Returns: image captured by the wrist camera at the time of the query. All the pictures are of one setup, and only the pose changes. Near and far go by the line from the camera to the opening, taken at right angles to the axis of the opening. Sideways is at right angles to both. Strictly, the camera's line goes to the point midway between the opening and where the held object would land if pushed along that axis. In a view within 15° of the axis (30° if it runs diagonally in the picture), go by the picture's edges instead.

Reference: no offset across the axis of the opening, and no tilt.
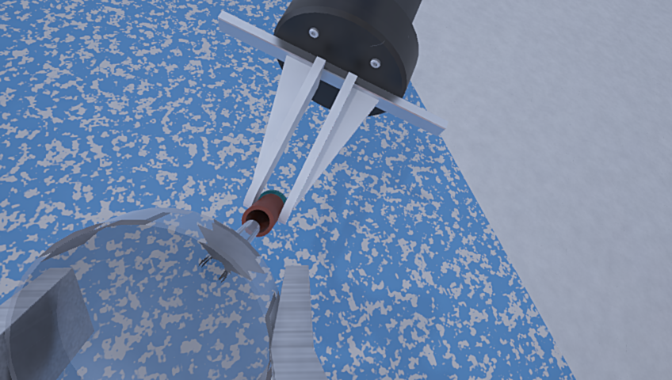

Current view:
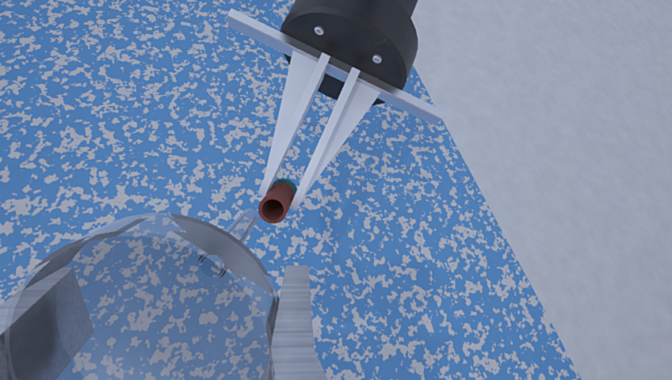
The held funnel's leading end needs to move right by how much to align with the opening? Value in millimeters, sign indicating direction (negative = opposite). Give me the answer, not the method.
3.7
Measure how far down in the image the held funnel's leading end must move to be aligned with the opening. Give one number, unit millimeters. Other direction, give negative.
5.3
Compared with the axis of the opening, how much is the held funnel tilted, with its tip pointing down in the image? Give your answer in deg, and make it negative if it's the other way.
0
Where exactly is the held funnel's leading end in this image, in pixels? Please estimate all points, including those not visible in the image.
(250, 216)

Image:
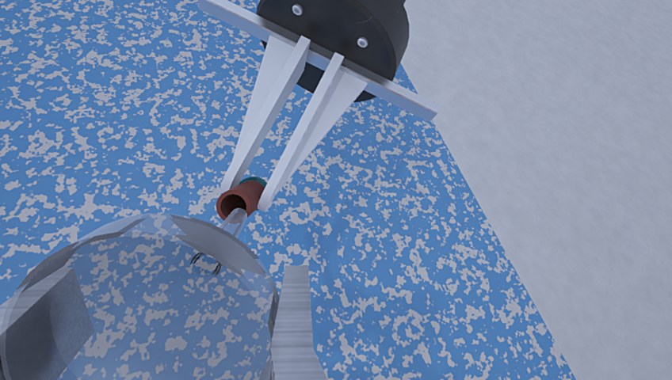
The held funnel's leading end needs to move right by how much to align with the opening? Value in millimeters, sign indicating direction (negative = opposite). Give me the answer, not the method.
-2.7
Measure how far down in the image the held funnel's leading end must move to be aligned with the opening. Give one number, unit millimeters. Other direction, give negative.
-3.0
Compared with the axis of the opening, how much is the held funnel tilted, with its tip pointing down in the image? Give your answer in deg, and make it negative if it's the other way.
-4
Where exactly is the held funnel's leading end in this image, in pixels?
(239, 215)

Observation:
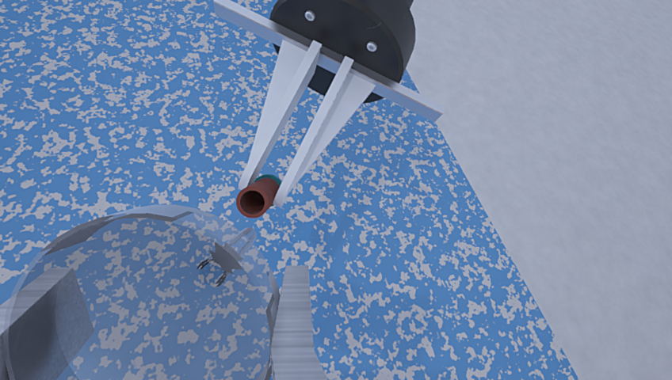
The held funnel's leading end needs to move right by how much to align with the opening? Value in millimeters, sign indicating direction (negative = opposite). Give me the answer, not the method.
-0.7
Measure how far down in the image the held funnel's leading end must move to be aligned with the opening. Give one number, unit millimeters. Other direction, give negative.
-10.9
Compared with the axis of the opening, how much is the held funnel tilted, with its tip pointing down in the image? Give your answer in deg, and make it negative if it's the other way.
3
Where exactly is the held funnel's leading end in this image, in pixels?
(248, 235)

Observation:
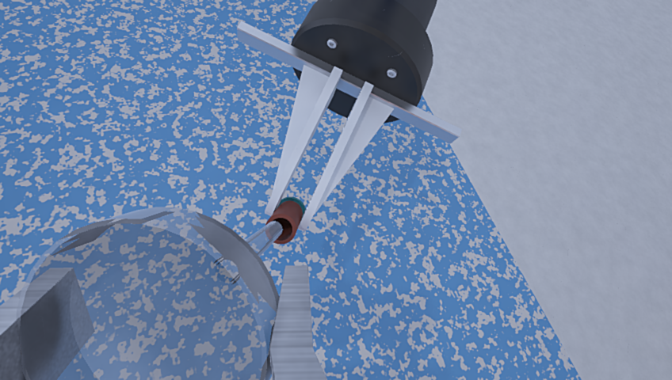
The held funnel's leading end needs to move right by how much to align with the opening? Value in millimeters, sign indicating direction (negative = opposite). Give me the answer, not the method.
2.1
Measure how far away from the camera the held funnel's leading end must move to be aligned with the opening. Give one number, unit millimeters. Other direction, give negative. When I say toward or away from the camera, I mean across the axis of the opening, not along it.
3.2
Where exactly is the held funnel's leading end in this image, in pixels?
(274, 229)

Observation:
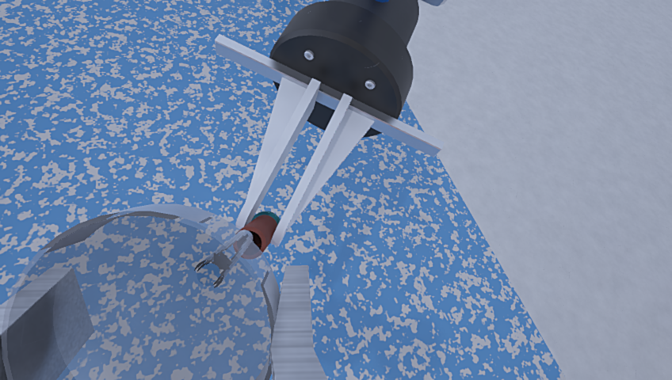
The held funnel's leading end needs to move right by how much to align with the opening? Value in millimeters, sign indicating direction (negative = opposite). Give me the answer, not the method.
0.2
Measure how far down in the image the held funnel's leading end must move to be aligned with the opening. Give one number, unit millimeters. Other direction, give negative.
3.6
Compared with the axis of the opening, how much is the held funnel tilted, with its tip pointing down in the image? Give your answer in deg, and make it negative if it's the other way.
0
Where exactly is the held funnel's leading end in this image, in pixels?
(244, 238)

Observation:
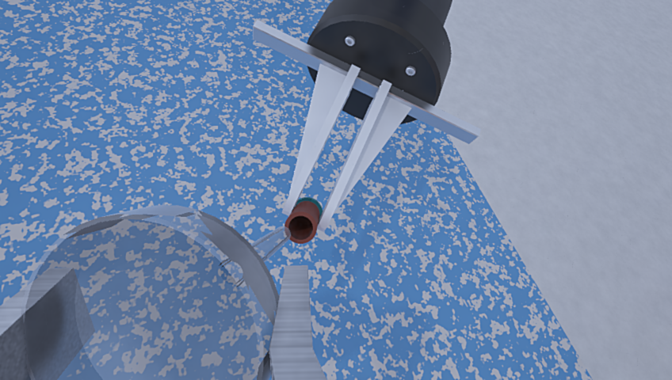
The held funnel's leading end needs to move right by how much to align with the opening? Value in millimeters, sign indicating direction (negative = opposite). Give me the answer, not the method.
5.9
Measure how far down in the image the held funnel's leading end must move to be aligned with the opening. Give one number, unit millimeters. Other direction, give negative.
-0.4
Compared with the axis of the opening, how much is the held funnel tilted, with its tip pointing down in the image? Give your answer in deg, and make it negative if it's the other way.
0
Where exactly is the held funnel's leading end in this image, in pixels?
(282, 234)

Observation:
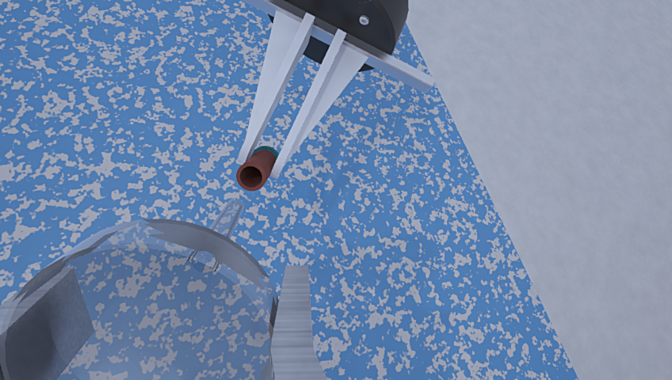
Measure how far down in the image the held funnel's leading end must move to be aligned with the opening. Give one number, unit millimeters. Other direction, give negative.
-4.0
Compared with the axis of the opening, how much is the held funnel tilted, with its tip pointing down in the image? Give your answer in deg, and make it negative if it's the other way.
0
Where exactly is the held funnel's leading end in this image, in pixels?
(235, 205)
